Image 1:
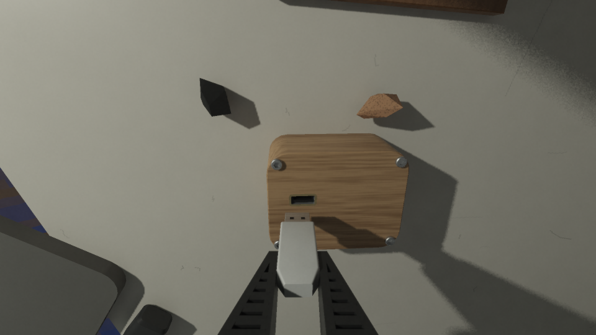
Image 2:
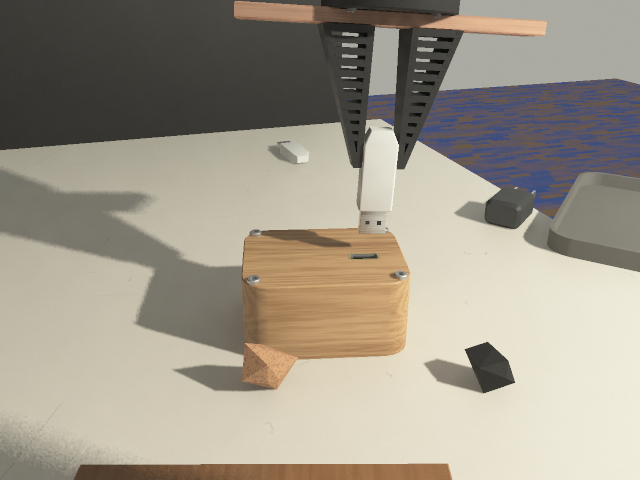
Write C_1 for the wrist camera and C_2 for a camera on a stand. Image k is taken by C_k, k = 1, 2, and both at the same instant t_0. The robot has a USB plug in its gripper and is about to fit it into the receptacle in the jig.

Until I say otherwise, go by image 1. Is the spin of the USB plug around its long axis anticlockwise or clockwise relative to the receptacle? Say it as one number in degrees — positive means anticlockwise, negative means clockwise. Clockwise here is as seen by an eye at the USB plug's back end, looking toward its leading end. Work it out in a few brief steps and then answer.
Across its leading end, its midline runs from (285,216) to (309,216)
Matched to the receptacle, that would run from (285,216) to (309,216)
So it's rolled about 0°
=> 0
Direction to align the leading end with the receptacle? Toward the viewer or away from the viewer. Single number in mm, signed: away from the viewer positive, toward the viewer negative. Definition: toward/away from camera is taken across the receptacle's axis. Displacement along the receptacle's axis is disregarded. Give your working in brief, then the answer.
Image 1: leading end at (297,216), receptacle at (302,200)
Image 2: leading end at (371,232), receptacle at (363,256)
Let g be the gap along the axis, d the offset away from image 1's camera, and s the offset to the right in image 1
s ≈ -3.9 mm
In image 1 it looks 7.5 mm out along the axis: 0.47 g + 0.88 d + 0.02 s = 7.5
In image 2 it looks 11.2 mm out along the axis: 0.9 g + 0.43 d - 0.12 s = 11.2
Solving: g = 10.5 mm, d = 3.0 mm
=> -3.0
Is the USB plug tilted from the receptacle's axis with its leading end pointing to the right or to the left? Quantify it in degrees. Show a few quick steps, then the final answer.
Leading end at (297,216)
30 mm back along its center line: (297,254)
If it were straight, that would be at (301,255)
The difference has a component of 3.5 px to the left
At about 2.52 px/mm, that's 3.5 / 2.52 = 1.4 mm
Its back end leans asin(1.4 / 30) = 3° that way, so its leading end points to the right
=> 3° right
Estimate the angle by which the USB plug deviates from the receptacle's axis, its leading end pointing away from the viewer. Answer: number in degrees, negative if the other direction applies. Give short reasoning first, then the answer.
Leading end at (297,216)
30 mm back along its center line: (297,254)
If it were straight, that would be at (301,255)
The difference has a component of 1.2 px toward the viewer
At about 2.06 px/mm, that's 1.2 / 2.06 = 0.6 mm
Its back end leans asin(0.6 / 30) = 1° that way, so its leading end points away from the viewer
=> 1
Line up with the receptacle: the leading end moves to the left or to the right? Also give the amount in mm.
3.9 mm right
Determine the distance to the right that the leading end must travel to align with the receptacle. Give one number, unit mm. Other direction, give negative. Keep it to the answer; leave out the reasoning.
3.9
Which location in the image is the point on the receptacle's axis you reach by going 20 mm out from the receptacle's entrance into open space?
(306,220)
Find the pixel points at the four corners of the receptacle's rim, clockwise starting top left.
(291,196), (314,195), (314,203), (291,204)
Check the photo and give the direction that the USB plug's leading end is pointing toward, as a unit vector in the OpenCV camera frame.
[-0.01, -0.35, 0.94]
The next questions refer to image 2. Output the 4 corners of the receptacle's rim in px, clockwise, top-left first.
(349,254), (376,253), (378,258), (351,259)
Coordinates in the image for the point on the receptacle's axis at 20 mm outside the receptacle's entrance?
(365,216)
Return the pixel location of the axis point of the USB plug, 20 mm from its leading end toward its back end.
(375,191)
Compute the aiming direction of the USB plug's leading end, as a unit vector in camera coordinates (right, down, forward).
[-0.06, 0.90, 0.42]
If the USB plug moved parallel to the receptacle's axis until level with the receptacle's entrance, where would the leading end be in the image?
(370,253)
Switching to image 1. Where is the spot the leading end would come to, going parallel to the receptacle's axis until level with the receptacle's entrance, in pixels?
(296,205)
